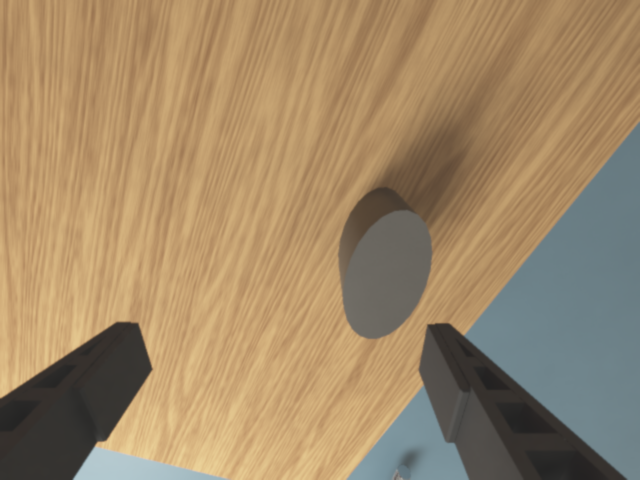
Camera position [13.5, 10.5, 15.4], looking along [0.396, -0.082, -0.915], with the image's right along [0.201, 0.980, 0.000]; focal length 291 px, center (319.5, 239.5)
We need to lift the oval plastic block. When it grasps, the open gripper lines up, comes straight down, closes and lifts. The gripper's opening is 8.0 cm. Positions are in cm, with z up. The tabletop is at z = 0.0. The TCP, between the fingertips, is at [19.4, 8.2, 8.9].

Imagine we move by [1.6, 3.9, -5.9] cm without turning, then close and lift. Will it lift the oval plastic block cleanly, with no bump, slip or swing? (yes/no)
yes
